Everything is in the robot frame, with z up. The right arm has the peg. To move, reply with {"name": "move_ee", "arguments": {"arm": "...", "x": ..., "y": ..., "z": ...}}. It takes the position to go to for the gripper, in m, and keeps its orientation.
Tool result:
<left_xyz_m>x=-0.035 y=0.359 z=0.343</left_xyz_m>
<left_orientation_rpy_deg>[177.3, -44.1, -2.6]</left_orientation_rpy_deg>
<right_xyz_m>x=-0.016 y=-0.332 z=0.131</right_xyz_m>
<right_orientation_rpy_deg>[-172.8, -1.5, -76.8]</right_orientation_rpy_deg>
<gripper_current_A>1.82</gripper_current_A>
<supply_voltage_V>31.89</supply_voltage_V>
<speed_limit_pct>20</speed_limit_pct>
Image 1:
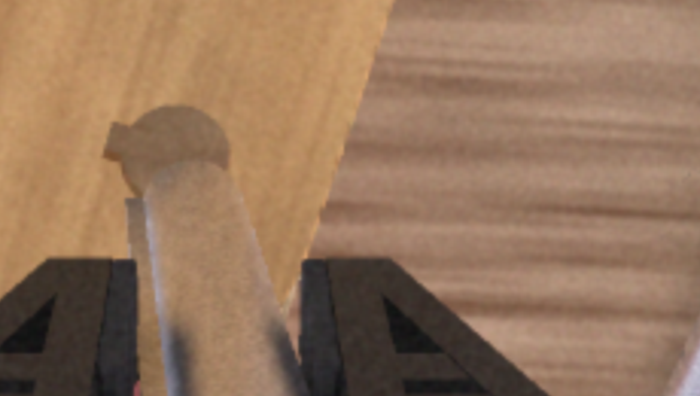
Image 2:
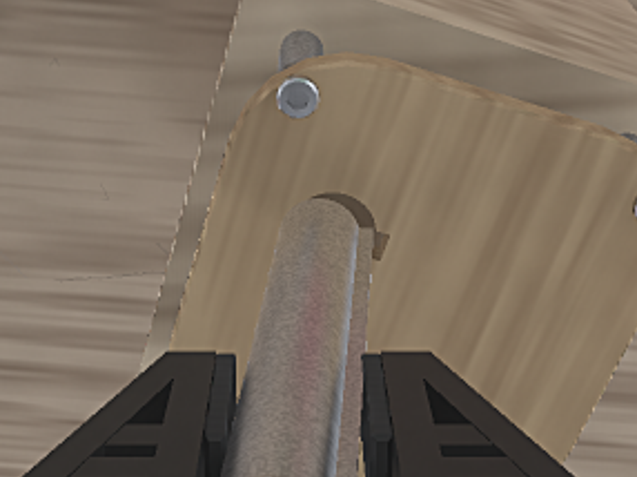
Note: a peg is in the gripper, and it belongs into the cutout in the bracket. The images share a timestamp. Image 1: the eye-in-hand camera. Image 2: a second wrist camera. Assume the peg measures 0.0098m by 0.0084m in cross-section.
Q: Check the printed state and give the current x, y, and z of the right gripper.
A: x=-0.016 y=-0.332 z=0.131
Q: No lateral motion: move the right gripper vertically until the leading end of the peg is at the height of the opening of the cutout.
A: {"name": "move_ee", "arguments": {"arm": "right", "x": -0.016, "y": -0.332, "z": 0.125}}
